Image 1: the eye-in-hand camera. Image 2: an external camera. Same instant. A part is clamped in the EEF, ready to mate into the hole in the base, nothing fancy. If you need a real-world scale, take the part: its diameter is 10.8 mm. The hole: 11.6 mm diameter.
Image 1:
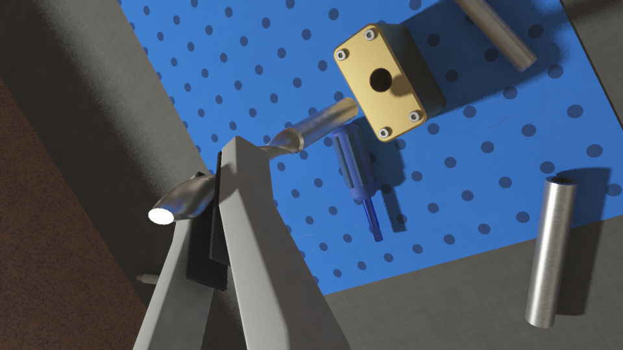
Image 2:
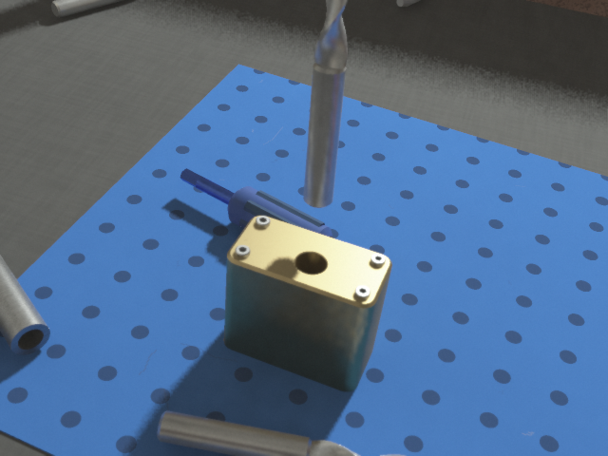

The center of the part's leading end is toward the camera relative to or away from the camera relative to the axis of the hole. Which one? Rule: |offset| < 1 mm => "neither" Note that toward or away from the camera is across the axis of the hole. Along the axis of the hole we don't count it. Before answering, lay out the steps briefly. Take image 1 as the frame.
Image 1: leading end at [349, 107], hole at [380, 80]
Image 2: leading end at [317, 201], hole at [311, 262]
Let g be the gap along the axis, d the offset away from image 1's camera, and s the offset downward in image 1
s ≈ 7.8 mm
In image 1 it looks 18.0 mm out along the axis: 0.34 g + 0.94 d - 0.05 s = 18.0
In image 2 it looks 22.5 mm out along the axis: 0.72 g + 0.61 d + 0.32 s = 22.5
Solving: g = 16.2 mm, d = 13.7 mm
Answer: Away

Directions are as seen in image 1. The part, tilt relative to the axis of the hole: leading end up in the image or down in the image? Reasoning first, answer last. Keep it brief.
Leading end at [349, 107]
50 mm back along its center line: [295, 138]
If it were straight, that would be at [298, 127]
The difference has a component of 10.0 px down in the image
At about 2.52 px/mm, that's 10.0 / 2.52 = 4.0 mm
Its tail end leans asin(4.0 / 50) = 5° that way, so its leading end points up in the image
Answer: Up

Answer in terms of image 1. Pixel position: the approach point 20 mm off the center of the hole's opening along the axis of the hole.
[366, 84]

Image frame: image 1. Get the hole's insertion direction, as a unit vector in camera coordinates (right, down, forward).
[0.47, -0.29, 0.83]

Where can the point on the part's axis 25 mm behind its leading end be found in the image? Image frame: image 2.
[323, 141]

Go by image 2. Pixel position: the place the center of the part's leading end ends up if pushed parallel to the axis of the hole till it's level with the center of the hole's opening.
[313, 234]

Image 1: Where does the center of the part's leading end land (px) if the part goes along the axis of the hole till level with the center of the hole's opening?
[361, 102]

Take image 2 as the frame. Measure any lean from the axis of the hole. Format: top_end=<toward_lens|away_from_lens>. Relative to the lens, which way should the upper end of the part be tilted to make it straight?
top_end=toward_lens

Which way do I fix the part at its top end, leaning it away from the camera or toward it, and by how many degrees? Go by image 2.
Toward the camera, 6°
